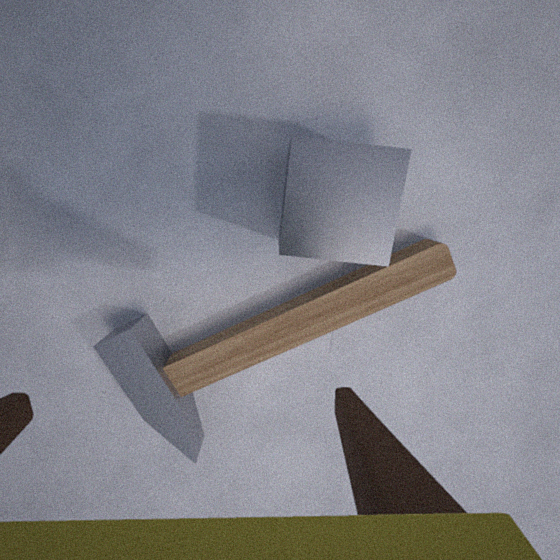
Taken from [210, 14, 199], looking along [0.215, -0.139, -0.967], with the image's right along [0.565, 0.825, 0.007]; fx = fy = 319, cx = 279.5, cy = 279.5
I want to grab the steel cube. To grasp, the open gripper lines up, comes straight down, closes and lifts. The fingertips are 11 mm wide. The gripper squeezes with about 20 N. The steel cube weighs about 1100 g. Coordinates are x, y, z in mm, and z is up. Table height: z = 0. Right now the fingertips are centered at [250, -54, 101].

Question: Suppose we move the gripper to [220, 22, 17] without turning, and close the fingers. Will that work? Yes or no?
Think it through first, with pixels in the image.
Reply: Open fingertips: [202, 203] and [395, 200]
Their height above the table: 17 mm
Way in: clear.
The fingers overlap it by 35 mm from their tips.
Width at the pads: 51 mm
Once gripped, the pads press on it head-on.
Weight: about 1100 g
Center of mass: [333, 202], 1 mm horizontally from the middle of where it's gripped
The pads can hold that.
Answer: Yes
